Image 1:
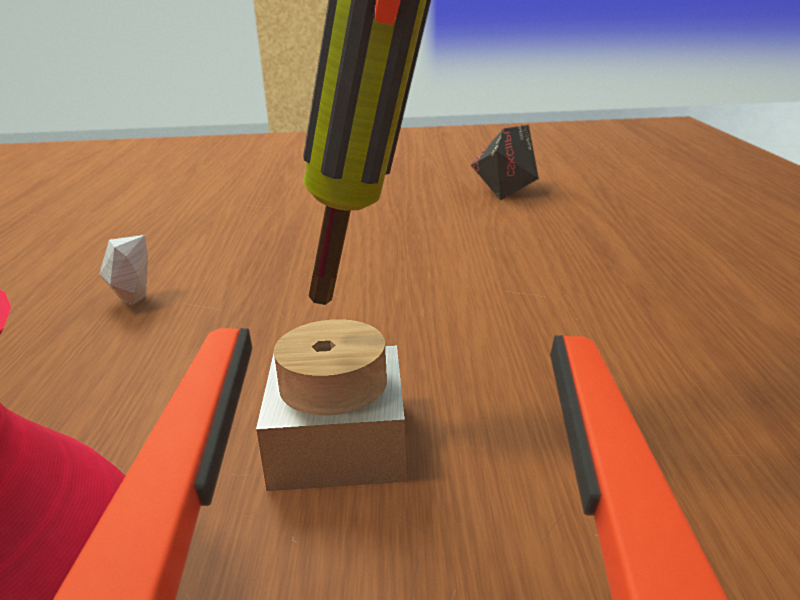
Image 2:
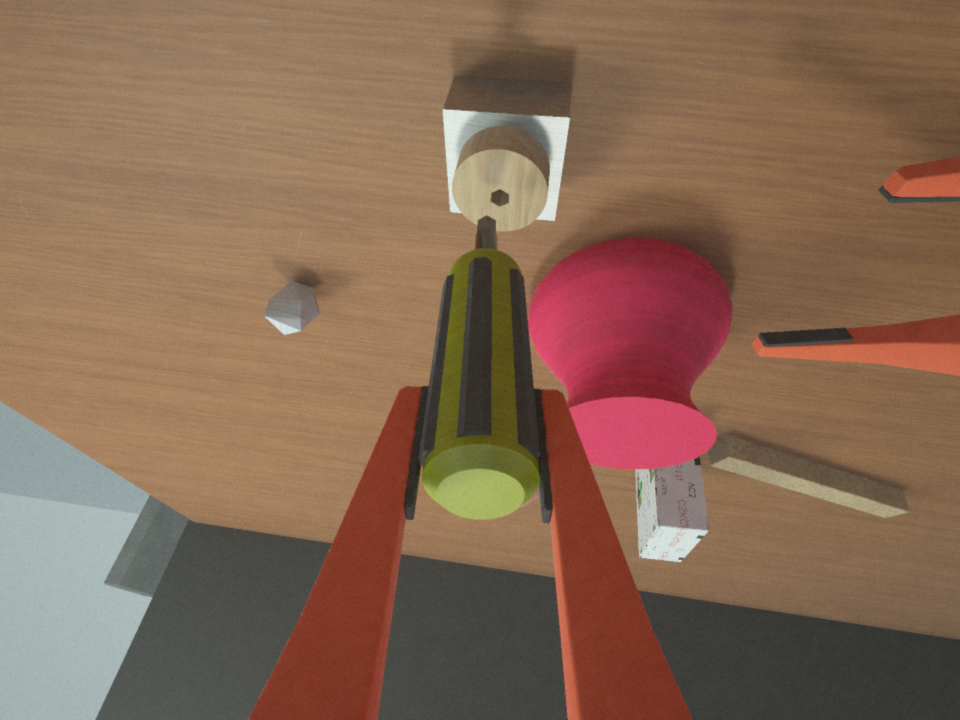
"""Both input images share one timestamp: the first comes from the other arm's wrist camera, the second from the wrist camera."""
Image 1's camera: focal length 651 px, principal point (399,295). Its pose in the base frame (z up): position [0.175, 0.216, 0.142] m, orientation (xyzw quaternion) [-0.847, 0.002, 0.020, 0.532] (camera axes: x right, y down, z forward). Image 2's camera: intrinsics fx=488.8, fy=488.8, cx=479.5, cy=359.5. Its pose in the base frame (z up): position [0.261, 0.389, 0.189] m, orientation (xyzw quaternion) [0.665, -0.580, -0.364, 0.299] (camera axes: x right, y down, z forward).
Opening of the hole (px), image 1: (323,346)
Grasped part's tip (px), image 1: (319,299)
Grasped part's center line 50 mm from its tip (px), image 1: (350,148)
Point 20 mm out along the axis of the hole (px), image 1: (317,289)
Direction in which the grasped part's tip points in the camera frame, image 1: [-0.23, 0.83, 0.51]
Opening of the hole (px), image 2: (499,198)
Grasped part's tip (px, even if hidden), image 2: (486,224)
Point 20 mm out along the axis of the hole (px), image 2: (493,234)
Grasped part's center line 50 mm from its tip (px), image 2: (484,305)
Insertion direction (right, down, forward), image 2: [0.14, -0.82, 0.56]
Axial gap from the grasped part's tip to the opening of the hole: 15.1 mm
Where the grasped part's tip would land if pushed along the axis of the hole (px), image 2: (491,197)
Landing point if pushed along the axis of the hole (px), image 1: (324,341)

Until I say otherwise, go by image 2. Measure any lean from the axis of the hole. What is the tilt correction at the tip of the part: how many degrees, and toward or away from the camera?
16° toward the camera

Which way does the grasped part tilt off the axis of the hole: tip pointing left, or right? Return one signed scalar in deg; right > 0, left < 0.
-4

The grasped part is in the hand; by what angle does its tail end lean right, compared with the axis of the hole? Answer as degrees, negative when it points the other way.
+4

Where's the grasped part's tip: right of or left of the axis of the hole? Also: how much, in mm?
Left, 2.9 mm

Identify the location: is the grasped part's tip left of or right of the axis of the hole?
Left

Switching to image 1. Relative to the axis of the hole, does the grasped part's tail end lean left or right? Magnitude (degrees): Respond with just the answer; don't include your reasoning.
Right, 14 degrees

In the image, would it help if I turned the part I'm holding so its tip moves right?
Yes
